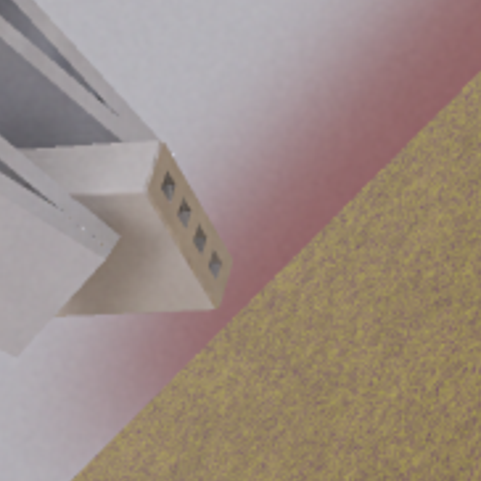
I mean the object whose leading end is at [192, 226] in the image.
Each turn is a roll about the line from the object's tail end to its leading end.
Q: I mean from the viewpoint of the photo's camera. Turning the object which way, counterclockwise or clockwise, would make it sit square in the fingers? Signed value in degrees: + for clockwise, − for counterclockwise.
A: 18

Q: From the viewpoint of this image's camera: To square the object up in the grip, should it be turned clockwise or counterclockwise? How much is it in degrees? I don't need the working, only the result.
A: clockwise, 18 deg

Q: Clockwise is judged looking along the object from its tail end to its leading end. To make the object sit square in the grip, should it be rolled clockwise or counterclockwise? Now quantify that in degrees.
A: counterclockwise, 18 deg

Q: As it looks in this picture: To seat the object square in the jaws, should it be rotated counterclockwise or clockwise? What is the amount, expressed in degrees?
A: clockwise, 18 deg
